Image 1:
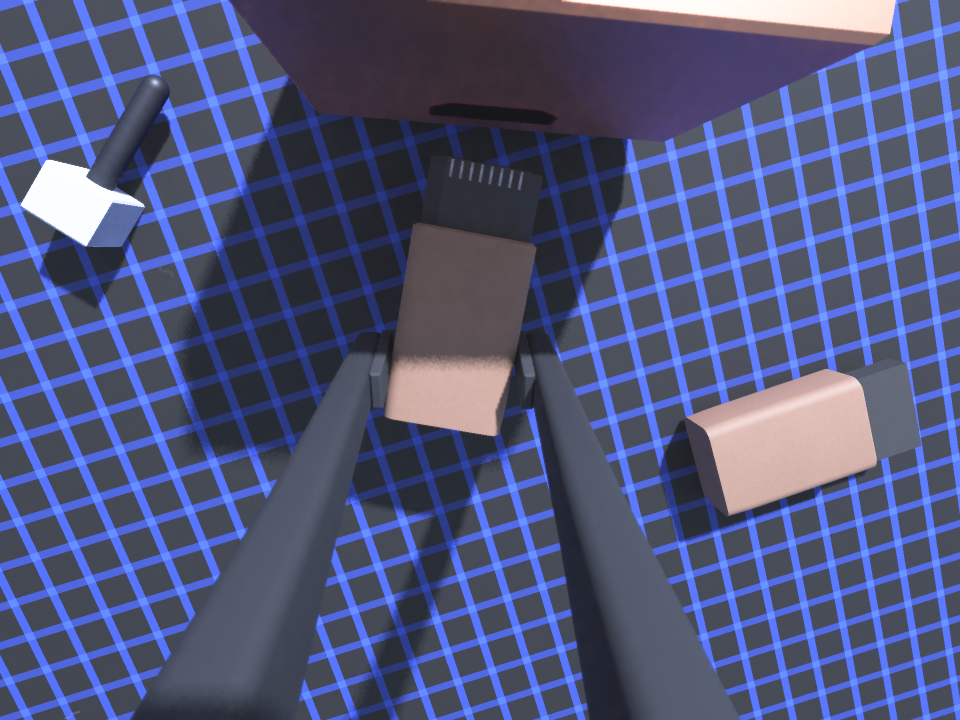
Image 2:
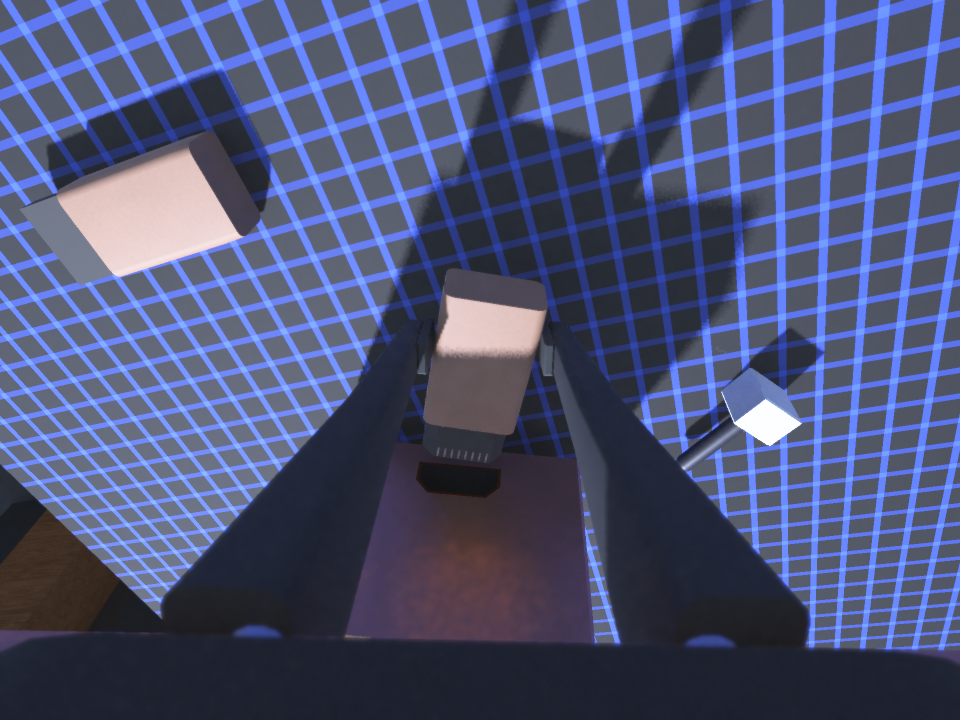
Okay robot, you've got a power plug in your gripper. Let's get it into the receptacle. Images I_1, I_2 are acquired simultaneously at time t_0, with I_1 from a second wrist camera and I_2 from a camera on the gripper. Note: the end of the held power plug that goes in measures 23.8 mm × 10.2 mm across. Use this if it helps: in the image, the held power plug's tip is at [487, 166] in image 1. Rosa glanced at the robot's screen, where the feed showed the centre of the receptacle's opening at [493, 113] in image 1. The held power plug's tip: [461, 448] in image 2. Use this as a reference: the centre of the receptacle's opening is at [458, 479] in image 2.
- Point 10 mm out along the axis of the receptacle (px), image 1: [490, 164]
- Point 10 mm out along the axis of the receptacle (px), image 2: [459, 456]
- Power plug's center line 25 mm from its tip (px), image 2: [475, 384]
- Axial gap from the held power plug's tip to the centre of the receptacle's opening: 9.8 mm
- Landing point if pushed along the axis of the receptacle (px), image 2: [460, 470]
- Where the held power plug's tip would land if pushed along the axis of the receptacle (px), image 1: [490, 117]
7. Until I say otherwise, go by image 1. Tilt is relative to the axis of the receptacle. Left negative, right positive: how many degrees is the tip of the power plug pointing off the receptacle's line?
6.6°
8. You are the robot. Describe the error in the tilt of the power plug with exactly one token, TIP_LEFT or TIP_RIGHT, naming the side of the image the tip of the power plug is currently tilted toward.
TIP_RIGHT
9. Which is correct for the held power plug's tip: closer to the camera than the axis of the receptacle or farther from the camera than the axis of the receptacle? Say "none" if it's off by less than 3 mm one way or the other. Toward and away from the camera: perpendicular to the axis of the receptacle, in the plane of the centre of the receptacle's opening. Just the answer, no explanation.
Farther
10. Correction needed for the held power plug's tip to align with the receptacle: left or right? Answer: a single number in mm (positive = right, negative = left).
0.6
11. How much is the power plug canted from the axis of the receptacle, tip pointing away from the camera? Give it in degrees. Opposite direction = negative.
0.2
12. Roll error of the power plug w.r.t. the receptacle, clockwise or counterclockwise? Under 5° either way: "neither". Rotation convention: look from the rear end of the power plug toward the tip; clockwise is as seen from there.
neither
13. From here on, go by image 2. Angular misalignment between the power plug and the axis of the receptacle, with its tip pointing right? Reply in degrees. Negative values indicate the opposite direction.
-6.7
